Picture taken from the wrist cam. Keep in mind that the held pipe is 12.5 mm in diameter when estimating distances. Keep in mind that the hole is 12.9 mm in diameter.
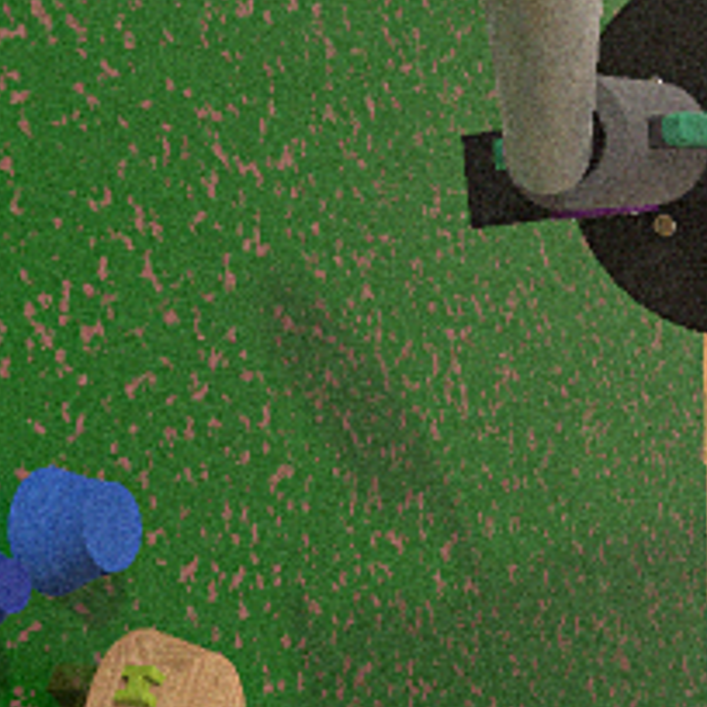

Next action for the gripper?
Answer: Tilt the held pipe's back end 14° down in the image and 23° away from the camera, pivoting on its tip. Shift the held pipe 1.8 mm up in the image and 0.8 mm away from the camera. Then slide it straight in.
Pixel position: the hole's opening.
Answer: (563, 141)
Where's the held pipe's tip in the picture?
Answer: (548, 153)
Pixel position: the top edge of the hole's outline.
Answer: (565, 98)
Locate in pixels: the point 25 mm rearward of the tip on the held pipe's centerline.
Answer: (546, 108)
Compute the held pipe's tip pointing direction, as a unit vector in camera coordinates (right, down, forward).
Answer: [0.11, 0.06, 0.99]
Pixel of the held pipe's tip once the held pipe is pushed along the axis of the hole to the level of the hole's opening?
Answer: (568, 153)
